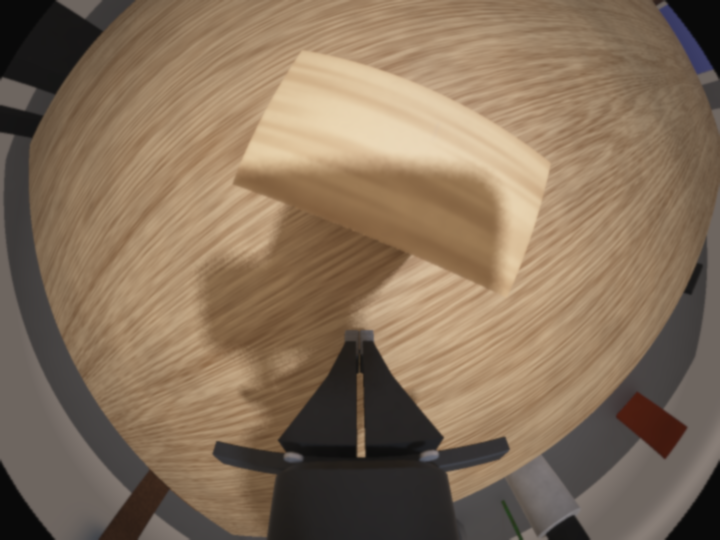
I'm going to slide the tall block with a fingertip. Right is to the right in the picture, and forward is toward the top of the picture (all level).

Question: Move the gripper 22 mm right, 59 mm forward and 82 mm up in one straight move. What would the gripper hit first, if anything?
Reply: The tall block

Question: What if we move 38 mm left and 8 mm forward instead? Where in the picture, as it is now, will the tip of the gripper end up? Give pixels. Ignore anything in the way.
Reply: (275, 322)
